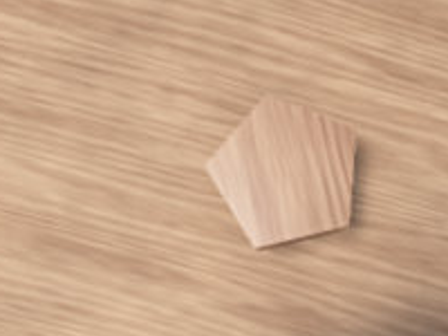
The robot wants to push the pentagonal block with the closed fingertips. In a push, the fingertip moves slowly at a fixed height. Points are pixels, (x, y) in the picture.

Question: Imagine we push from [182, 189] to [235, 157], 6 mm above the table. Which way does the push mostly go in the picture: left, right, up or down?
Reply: right

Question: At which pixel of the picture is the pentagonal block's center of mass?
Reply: [286, 178]

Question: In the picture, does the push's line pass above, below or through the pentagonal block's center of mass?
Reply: Above it

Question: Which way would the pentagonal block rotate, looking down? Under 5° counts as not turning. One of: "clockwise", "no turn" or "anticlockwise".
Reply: clockwise
